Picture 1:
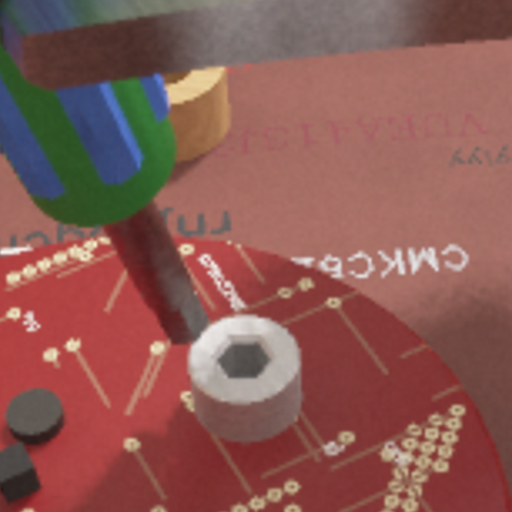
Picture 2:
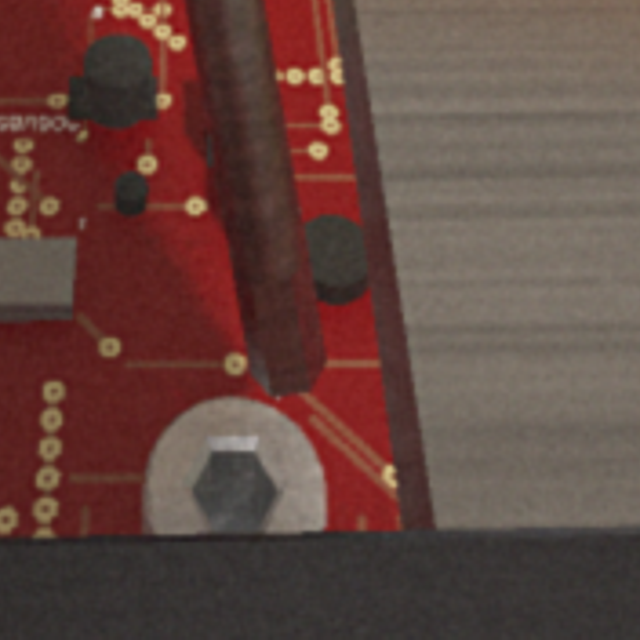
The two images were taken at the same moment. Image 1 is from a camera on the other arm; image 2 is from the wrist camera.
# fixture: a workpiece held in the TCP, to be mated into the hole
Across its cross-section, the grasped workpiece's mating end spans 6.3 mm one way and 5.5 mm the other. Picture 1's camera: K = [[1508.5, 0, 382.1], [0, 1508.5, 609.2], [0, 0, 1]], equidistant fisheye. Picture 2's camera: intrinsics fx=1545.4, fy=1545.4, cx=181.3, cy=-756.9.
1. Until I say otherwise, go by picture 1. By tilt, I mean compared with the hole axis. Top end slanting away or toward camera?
toward
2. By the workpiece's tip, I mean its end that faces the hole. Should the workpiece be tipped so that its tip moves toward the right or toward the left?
Its tip should move toward the left.
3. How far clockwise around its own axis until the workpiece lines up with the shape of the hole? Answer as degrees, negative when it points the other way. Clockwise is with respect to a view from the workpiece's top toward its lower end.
0
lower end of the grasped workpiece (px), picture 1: (186, 325)
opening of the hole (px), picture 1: (243, 356)
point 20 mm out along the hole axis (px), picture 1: (232, 246)
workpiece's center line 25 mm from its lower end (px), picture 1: (136, 229)
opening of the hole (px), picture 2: (235, 483)
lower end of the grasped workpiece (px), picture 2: (289, 372)
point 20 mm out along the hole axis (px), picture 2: (241, 287)
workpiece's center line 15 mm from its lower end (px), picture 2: (258, 195)
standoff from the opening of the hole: 5 mm
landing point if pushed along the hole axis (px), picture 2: (287, 415)
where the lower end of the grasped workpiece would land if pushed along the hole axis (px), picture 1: (189, 349)
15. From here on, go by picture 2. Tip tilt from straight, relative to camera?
12° toward the camera.
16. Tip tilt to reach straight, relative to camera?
12° away from the camera.
